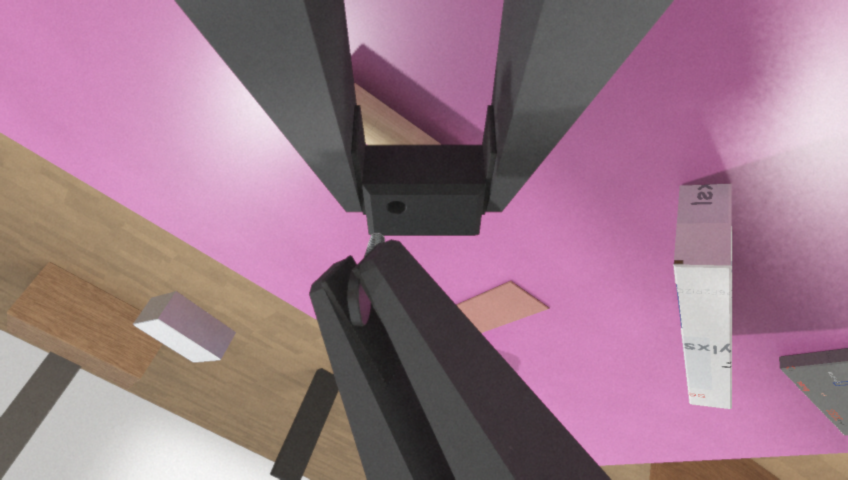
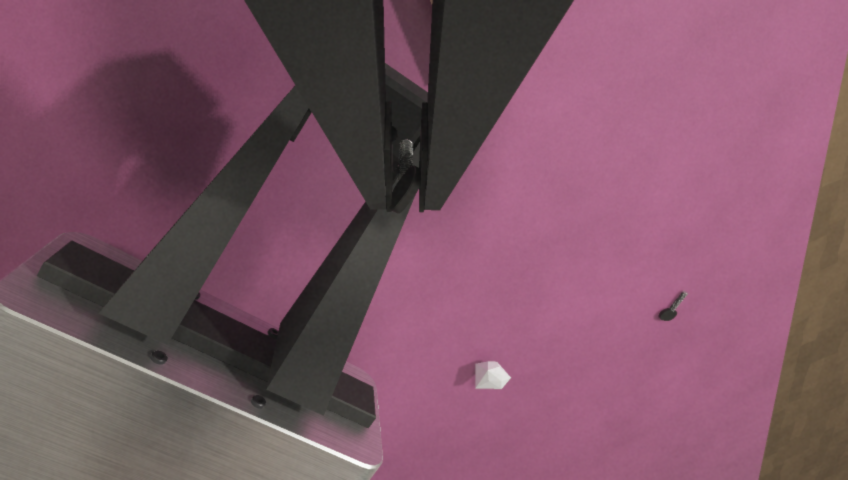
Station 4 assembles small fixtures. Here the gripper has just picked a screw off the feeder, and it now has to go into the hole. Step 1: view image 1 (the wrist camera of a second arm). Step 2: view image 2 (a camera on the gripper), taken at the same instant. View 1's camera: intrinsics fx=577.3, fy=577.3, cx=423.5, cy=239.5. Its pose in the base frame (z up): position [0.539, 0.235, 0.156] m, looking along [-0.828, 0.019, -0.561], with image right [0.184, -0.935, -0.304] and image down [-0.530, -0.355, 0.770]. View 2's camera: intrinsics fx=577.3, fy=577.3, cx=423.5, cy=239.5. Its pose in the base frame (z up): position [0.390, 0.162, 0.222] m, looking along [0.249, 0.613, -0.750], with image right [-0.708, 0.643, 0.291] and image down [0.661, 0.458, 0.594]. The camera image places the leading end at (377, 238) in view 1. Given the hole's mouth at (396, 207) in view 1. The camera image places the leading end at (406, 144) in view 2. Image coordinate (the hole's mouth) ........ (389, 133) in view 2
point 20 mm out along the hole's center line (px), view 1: (393, 272)
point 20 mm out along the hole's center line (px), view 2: (387, 157)
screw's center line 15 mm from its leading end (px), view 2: (405, 176)
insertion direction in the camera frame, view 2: [-0.03, -0.48, 0.88]
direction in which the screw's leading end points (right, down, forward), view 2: [-0.01, -0.69, 0.72]
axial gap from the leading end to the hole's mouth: 8 mm
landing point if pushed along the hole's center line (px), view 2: (405, 135)
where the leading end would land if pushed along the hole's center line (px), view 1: (379, 213)
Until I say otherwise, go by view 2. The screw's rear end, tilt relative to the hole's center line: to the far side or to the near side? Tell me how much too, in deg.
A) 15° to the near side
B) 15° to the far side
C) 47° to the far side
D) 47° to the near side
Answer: B
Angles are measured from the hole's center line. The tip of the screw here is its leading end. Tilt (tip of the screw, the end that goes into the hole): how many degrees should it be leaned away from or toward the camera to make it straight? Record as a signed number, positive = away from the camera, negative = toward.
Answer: 15°
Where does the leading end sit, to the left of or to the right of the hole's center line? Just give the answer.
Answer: right
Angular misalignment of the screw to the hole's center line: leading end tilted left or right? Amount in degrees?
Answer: 0°
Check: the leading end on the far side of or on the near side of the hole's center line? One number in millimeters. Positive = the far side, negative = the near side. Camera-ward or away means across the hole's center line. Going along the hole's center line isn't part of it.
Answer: 0
